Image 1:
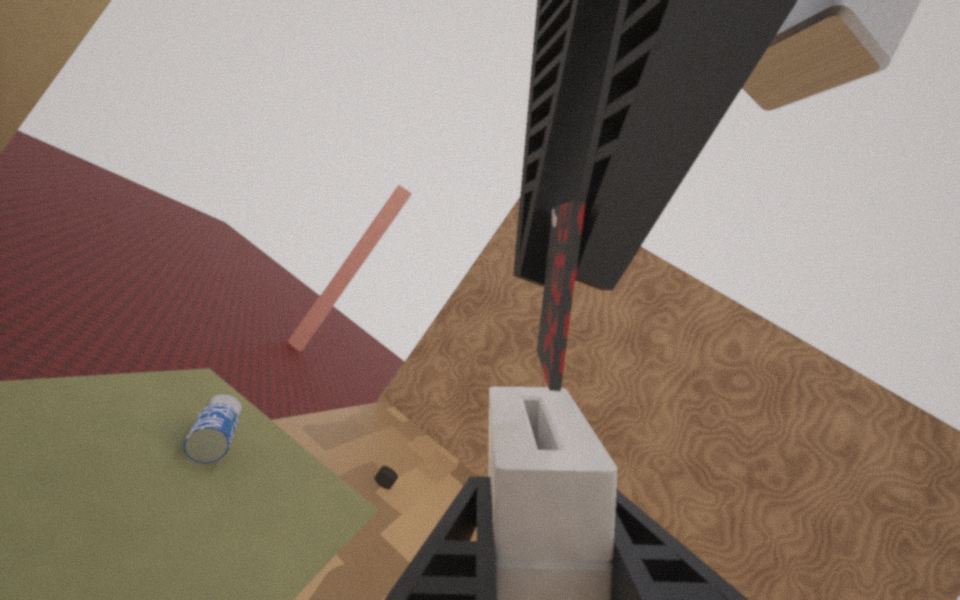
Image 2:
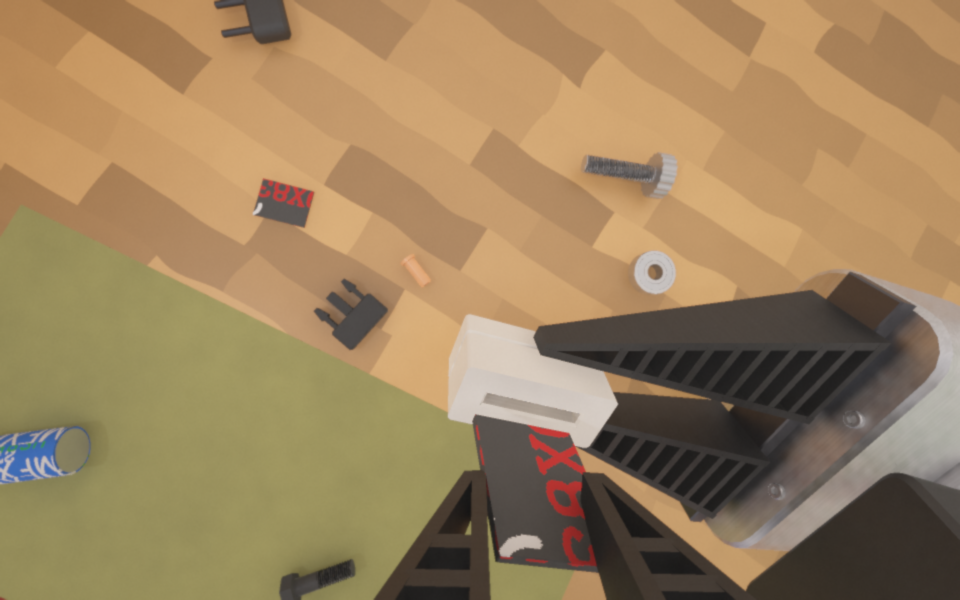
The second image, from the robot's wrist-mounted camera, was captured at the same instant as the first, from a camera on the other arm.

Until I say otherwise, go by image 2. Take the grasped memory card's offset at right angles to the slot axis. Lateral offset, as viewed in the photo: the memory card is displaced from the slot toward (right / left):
Left
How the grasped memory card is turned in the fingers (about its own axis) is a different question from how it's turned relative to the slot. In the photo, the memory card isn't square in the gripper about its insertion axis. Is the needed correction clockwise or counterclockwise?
Counterclockwise
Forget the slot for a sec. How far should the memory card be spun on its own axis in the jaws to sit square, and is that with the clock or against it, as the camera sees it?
20 degrees against the clock
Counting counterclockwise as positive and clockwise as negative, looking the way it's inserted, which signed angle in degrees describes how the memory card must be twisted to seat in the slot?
2°
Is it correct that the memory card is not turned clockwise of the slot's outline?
No
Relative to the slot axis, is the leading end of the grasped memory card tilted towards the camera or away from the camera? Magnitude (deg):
away, 2°
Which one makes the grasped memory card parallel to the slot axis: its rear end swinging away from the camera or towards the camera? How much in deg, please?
away, 2°
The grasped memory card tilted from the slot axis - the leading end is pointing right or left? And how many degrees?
left, 5°
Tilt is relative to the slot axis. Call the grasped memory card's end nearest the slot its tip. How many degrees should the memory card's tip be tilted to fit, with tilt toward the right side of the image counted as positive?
5°
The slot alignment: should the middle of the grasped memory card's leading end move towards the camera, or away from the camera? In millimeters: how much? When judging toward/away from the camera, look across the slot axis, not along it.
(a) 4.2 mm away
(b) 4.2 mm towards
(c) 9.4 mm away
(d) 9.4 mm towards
a
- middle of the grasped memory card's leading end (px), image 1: [546, 369]
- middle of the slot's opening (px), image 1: [538, 418]
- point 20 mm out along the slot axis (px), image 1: [542, 314]
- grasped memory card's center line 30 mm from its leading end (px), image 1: [565, 216]
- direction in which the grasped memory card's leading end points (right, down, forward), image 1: [-0.09, 0.98, 0.17]
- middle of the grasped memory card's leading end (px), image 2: [521, 426]
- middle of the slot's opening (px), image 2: [532, 410]
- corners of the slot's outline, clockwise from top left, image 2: [487, 394], [581, 415], [575, 425], [482, 404]
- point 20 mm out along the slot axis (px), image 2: [546, 479]
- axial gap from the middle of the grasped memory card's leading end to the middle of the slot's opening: 8.3 mm
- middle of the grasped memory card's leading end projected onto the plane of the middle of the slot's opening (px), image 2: [517, 400]
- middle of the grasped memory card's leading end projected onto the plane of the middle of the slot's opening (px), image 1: [545, 409]
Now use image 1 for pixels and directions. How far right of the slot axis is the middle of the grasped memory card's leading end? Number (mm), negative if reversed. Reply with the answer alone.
+1.3
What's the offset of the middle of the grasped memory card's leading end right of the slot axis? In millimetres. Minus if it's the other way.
+1.3
